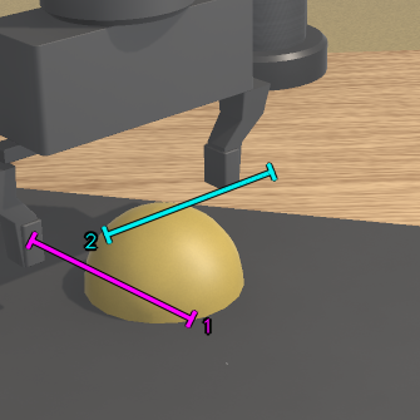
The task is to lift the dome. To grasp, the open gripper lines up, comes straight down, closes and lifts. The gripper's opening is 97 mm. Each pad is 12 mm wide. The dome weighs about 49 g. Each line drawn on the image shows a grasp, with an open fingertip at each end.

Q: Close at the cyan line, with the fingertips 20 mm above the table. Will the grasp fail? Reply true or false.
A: true
